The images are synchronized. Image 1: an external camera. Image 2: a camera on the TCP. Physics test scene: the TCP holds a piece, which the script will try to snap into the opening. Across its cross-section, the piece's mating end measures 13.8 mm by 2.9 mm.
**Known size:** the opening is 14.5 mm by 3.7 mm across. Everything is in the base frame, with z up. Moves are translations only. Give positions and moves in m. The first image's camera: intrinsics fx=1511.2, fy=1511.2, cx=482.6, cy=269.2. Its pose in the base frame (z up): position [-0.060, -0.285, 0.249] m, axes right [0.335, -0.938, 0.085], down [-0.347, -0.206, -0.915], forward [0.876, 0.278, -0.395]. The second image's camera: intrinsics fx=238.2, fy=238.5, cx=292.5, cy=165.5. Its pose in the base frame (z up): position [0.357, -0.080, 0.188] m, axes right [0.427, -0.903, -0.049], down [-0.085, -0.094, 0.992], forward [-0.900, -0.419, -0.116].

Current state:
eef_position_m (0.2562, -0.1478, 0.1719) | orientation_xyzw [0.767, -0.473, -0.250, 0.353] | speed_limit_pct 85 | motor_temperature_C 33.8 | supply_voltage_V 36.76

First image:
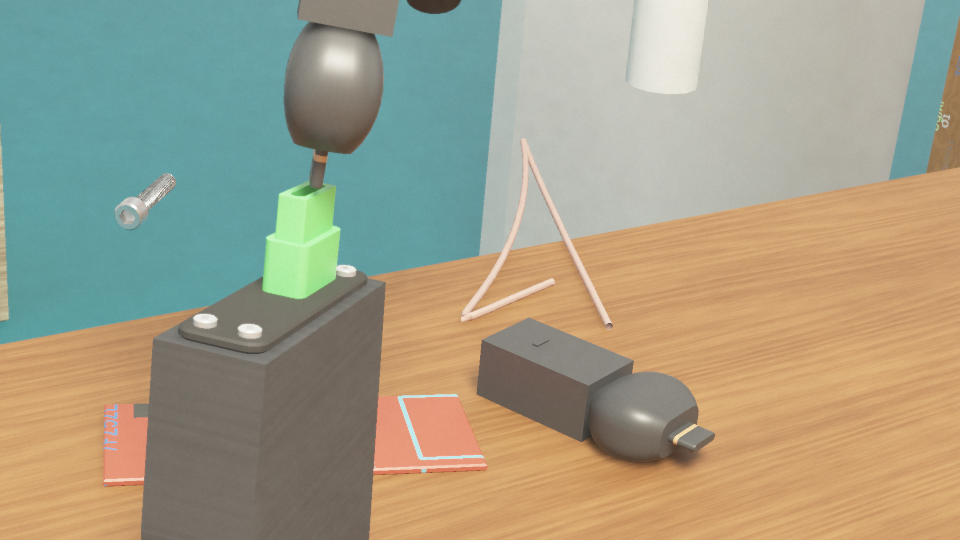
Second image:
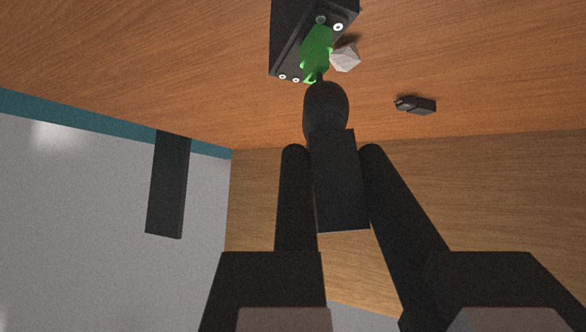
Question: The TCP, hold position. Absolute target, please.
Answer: (0.2562, -0.1478, 0.1719)
